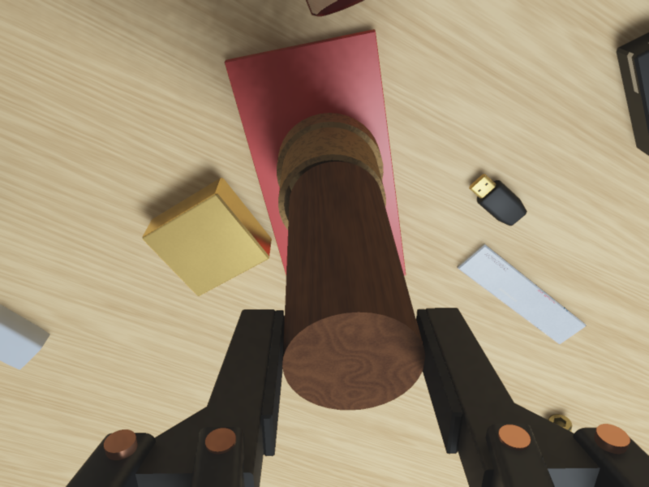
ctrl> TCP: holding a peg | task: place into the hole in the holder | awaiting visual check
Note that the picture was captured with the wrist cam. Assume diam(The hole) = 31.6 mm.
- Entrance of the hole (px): [332, 204]
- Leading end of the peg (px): [335, 204]
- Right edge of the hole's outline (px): [380, 201]
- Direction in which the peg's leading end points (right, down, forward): [-0.04, -0.57, 0.82]

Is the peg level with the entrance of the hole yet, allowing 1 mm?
Yes
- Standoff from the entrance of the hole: 1 mm
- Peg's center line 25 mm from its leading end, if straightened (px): [339, 246]
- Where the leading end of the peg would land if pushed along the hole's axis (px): [335, 203]

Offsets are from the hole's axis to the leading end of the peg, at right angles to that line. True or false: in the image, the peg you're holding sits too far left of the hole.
False

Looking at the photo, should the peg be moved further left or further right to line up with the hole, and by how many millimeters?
Further left, 1 mm

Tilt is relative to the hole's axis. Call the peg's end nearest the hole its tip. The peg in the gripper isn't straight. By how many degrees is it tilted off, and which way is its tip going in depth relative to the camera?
2°, tip toward the camera
